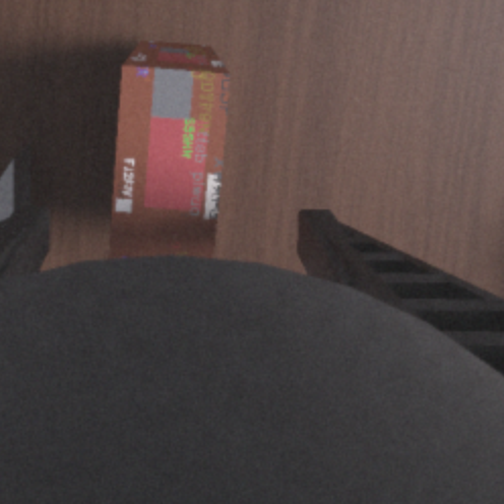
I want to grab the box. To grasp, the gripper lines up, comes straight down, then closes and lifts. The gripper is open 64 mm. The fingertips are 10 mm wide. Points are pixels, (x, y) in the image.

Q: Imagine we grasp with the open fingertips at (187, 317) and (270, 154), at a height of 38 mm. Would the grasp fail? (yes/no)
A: yes
